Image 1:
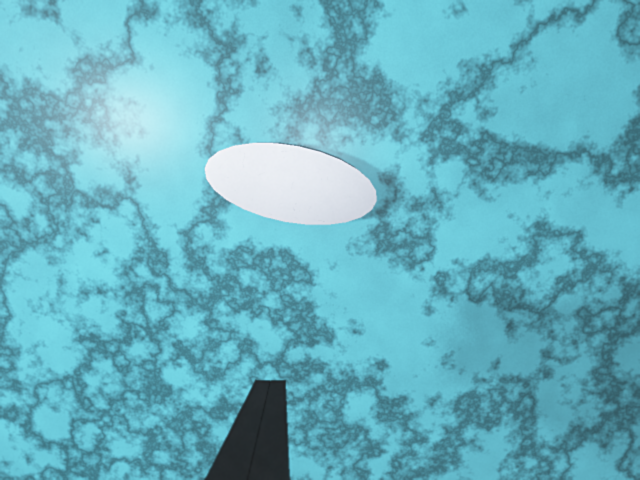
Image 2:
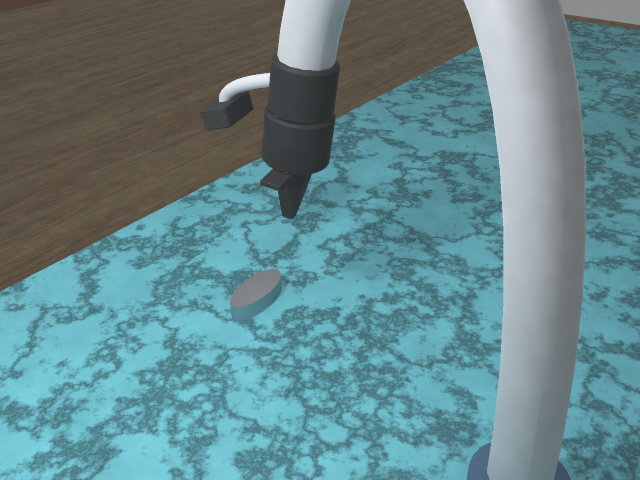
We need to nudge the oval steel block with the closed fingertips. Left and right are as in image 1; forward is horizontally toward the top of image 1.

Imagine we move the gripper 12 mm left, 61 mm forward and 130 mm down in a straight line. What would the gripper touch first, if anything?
The oval steel block
